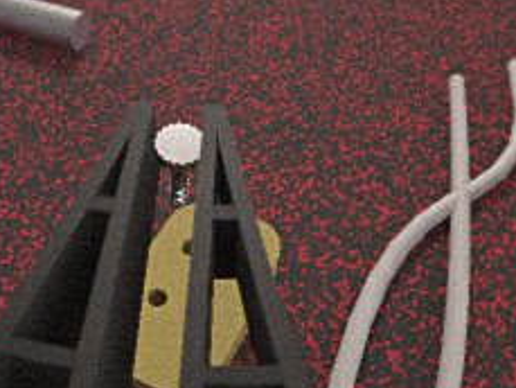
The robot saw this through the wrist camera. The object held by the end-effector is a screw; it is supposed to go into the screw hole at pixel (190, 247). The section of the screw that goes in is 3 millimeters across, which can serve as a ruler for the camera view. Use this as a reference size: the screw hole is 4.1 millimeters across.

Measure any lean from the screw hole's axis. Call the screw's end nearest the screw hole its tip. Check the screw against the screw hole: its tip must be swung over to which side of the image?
Right
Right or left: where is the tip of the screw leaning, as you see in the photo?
left
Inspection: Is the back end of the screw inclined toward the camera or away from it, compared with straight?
The back end is inclined 6° toward the camera.
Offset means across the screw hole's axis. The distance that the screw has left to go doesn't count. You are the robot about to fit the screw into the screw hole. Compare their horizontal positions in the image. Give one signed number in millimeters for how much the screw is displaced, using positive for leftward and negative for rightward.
+1.2 mm
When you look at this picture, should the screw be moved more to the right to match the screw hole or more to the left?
right
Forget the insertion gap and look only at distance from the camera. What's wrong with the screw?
Too close to the camera.
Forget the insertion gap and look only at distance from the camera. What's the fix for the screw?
Move it away from the camera.
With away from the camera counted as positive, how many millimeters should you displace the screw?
8.8 mm
